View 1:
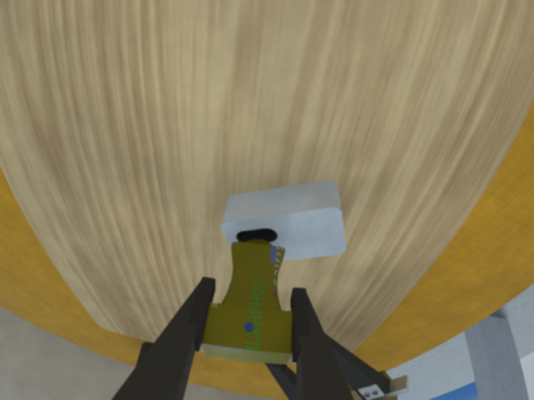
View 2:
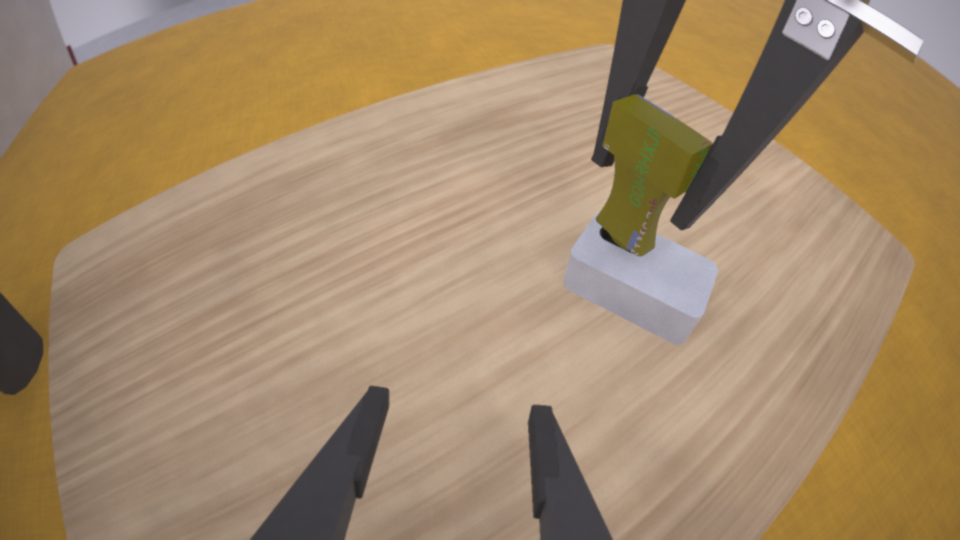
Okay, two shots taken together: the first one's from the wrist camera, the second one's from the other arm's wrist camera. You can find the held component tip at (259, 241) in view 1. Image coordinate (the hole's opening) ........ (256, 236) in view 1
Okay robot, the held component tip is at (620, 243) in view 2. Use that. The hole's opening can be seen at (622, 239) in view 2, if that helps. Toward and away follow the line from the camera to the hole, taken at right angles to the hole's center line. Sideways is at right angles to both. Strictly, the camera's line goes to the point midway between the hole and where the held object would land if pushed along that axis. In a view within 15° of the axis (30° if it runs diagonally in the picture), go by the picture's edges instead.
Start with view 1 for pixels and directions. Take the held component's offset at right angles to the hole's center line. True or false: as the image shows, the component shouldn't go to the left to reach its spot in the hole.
False
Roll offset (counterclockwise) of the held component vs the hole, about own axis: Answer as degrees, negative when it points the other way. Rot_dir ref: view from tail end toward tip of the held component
-21
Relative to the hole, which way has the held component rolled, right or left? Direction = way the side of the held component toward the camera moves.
right
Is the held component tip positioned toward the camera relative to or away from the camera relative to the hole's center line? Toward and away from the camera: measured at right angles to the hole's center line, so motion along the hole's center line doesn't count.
away
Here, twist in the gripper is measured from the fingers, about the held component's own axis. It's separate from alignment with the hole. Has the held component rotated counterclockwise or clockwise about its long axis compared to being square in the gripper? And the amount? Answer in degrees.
0°
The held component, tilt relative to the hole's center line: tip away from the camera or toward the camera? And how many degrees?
0°
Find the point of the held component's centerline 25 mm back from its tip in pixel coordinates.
(254, 279)
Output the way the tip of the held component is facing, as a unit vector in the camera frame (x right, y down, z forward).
[0.07, -0.66, 0.75]
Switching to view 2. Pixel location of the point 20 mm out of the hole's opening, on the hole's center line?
(634, 206)
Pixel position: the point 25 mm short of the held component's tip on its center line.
(635, 202)
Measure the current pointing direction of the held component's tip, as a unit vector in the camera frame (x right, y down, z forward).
[-0.03, 0.64, 0.77]
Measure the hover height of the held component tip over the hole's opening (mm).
0.2
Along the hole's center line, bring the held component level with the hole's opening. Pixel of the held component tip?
(620, 244)
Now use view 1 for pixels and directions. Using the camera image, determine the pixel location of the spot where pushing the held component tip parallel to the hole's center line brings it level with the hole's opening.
(259, 240)
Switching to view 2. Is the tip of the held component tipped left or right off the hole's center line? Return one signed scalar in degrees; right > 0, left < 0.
-1
